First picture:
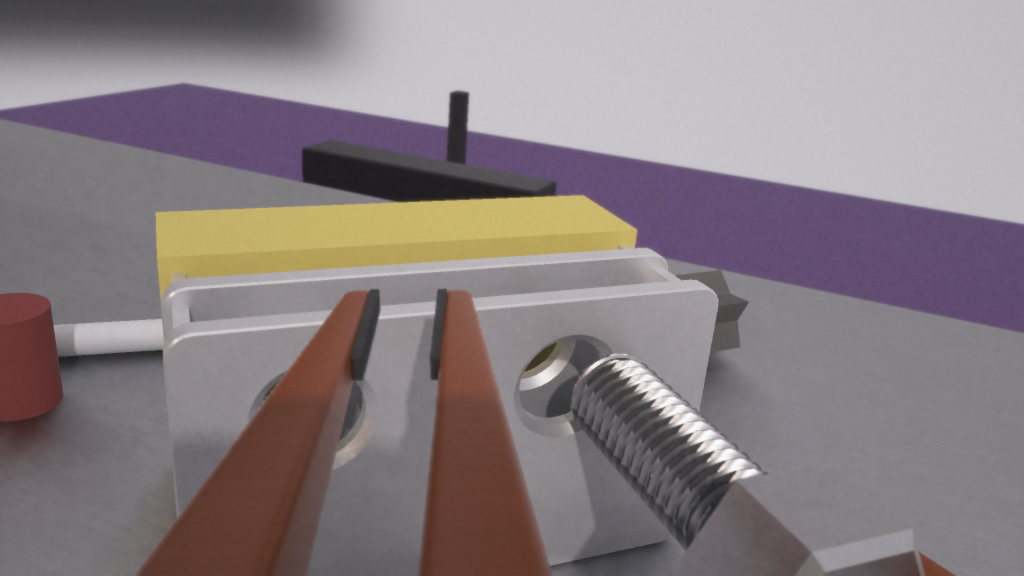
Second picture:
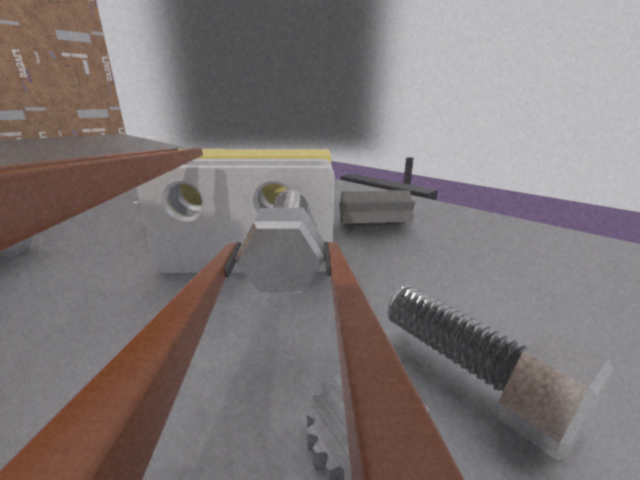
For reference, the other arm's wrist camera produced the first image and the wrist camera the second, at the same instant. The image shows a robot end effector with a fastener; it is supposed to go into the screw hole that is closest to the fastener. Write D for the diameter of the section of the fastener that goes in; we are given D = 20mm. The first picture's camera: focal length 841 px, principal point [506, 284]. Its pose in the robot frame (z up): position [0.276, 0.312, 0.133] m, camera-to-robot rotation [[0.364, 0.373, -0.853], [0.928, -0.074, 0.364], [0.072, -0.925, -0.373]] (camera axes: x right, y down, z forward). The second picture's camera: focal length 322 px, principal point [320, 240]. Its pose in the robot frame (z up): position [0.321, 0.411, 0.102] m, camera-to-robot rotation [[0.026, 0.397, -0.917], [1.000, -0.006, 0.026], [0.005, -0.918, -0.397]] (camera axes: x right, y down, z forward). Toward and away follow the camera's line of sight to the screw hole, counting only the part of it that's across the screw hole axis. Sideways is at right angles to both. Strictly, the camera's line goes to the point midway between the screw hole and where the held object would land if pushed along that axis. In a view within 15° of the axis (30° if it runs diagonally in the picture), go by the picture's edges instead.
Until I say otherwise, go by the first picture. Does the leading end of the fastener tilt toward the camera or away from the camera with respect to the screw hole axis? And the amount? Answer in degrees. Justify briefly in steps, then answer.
If it were straight, the fastener would be seen about 41° from end-on
It's seen about 41° from end-on
Its tail end leans 41 - 41 = 0°
Answer: 0°
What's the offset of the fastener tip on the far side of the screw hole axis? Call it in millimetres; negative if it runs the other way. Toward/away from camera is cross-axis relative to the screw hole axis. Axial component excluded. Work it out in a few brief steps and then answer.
The first picture: leading end at [608, 391], screw hole at [567, 387]
The second picture: leading end at [291, 205], screw hole at [273, 201]
Let g be the gap along the axis, d the offset away from the first picture's camera, and s the offset to the right in the first picture
s ≈ 5.8 mm
In the first picture it looks 6.8 mm out along the axis: 0.63 g + 0.77 d - 0.02 s = 6.8
In the second picture it looks 10.4 mm across the axis (right is positive): 0.9 d + 0.43 s = 10.4
Solving: g = 0.2 mm, d = 8.8 mm
Answer: 8.8
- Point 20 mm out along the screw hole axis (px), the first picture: [611, 436]
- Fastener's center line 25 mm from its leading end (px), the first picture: [668, 453]
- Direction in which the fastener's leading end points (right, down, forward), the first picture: [-0.36, -0.37, 0.86]
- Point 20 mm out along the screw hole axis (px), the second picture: [270, 212]
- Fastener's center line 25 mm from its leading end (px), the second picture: [288, 219]
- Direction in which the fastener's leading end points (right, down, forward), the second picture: [-0.02, -0.39, 0.92]
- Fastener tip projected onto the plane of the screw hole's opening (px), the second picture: [291, 205]
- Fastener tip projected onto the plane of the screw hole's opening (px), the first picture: [608, 391]
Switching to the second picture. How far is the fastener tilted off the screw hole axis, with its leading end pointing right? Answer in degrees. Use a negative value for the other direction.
0
